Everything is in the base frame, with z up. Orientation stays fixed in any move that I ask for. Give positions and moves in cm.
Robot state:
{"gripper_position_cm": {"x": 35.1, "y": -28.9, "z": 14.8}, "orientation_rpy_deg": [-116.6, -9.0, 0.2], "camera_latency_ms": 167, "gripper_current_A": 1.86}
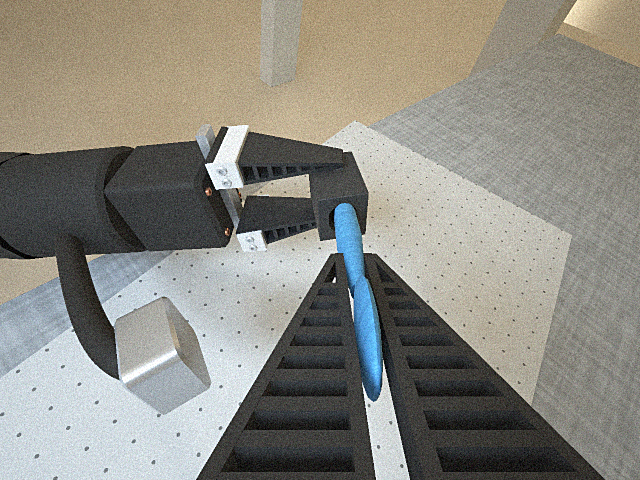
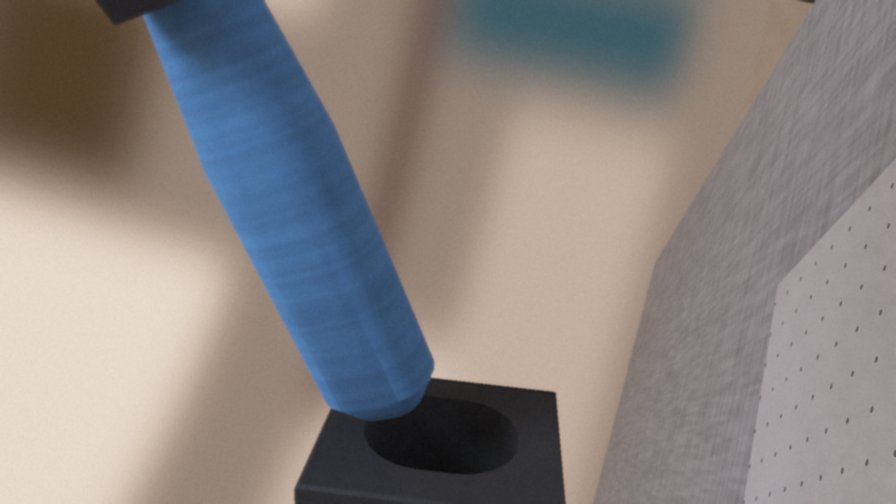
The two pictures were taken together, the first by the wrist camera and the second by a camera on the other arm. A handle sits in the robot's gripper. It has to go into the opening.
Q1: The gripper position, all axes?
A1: {"x": 35.1, "y": -28.9, "z": 14.8}
